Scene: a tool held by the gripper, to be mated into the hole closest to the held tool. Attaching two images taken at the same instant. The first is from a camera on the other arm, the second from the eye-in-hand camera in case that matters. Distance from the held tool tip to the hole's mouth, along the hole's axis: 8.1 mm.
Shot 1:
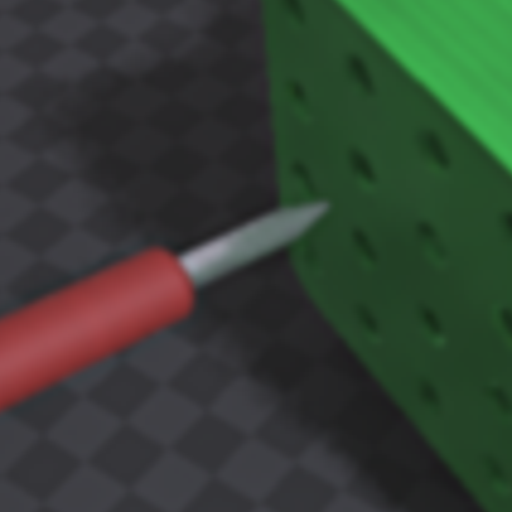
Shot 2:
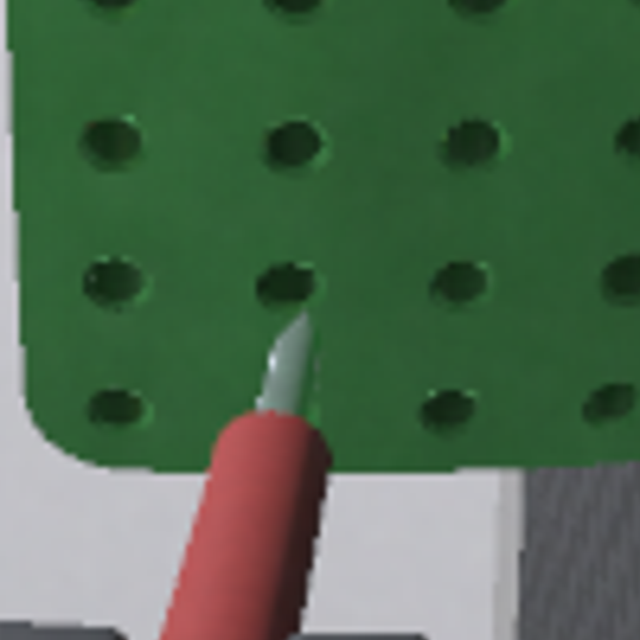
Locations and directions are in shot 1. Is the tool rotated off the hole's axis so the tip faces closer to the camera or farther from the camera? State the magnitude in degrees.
Farther, 11°
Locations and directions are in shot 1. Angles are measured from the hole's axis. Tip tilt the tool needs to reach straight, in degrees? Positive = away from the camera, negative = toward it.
-11°
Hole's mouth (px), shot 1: [361, 169]
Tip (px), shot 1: [326, 205]
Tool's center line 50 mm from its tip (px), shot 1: [43, 343]
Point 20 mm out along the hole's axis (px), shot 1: [252, 219]
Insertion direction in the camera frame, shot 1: [0.80, -0.41, 0.44]
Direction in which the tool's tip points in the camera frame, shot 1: [0.70, -0.39, 0.60]
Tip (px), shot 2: [306, 314]
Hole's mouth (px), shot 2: [290, 289]
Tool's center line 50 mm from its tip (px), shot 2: [244, 578]
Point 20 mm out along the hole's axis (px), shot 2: [293, 395]
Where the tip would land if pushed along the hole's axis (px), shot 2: [304, 272]
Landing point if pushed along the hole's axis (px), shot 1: [370, 184]
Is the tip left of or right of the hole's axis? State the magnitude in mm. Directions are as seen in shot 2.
Right, 1.7 mm
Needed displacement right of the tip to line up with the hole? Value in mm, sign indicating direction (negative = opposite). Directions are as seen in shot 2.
-1.7
